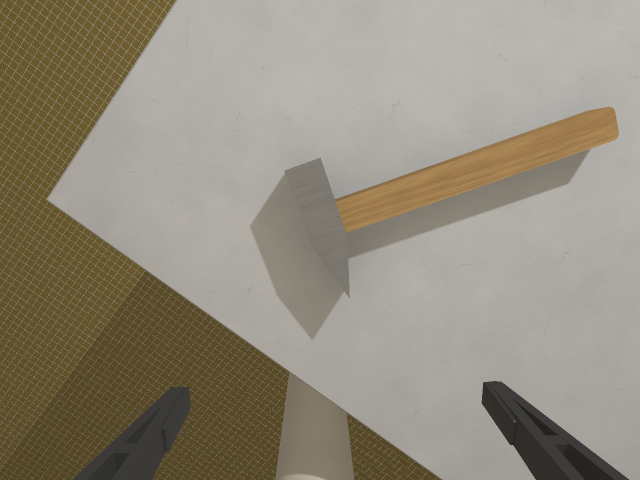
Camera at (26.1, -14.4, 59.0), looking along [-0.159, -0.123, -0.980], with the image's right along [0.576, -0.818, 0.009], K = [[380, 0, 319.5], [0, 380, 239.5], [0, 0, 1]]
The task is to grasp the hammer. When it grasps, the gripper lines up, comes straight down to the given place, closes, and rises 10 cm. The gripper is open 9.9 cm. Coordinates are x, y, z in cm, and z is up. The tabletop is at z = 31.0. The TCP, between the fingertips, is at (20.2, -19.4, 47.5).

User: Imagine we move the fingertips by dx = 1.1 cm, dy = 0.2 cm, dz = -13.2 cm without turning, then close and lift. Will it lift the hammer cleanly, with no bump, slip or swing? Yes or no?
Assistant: No

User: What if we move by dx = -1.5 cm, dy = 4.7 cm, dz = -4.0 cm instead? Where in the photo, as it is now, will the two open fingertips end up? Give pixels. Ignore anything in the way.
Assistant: (110, 311) and (338, 307)

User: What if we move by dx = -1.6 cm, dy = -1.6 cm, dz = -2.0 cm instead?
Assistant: (219, 417) and (465, 412)
